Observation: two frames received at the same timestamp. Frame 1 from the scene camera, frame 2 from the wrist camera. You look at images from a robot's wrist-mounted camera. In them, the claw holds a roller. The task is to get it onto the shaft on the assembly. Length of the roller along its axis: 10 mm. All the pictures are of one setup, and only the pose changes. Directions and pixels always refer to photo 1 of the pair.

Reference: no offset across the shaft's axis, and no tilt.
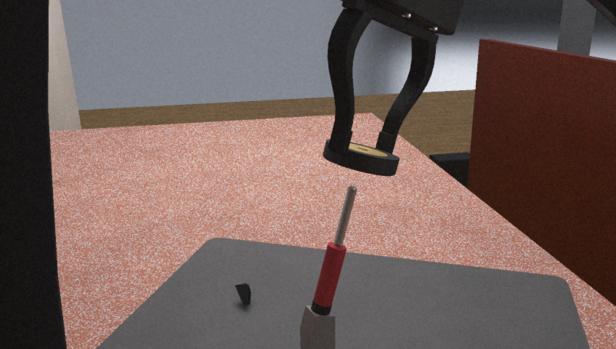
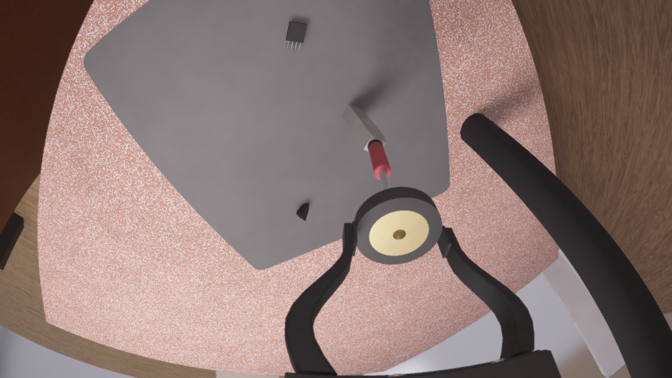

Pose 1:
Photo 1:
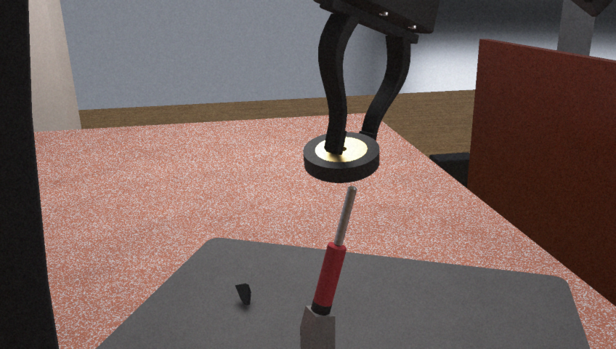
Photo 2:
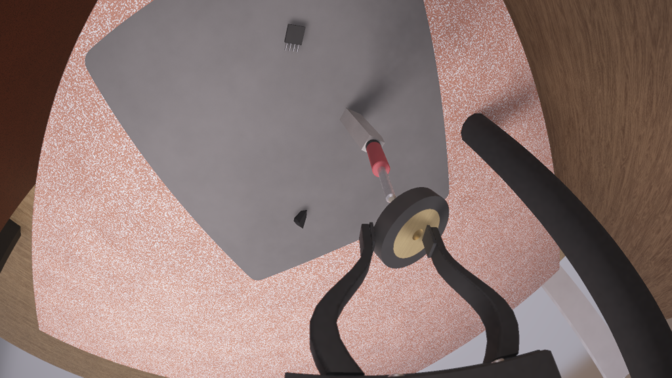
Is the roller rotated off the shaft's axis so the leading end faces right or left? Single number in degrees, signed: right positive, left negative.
14

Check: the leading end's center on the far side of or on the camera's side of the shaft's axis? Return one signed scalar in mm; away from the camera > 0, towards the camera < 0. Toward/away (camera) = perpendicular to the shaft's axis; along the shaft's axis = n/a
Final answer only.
-2.2

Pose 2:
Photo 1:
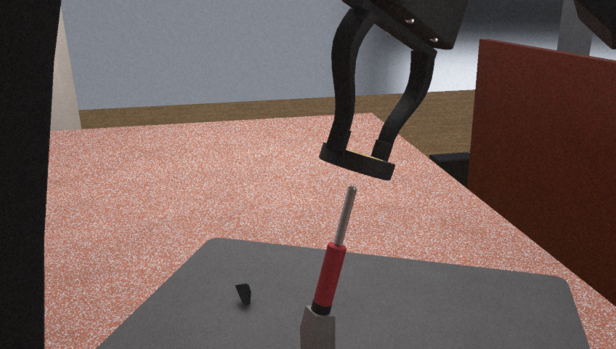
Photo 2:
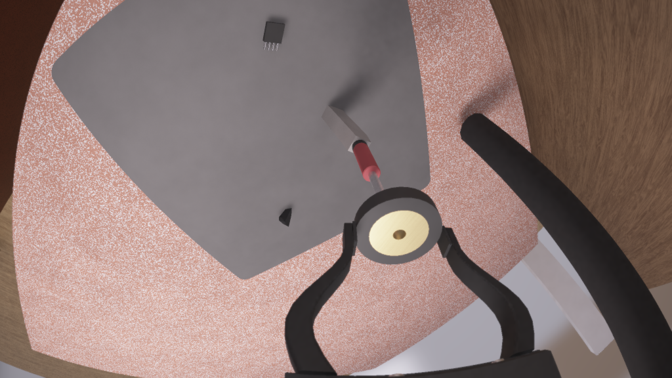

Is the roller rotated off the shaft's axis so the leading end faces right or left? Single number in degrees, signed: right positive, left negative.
-3

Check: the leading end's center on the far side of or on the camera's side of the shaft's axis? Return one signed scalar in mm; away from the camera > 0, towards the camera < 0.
-1.6
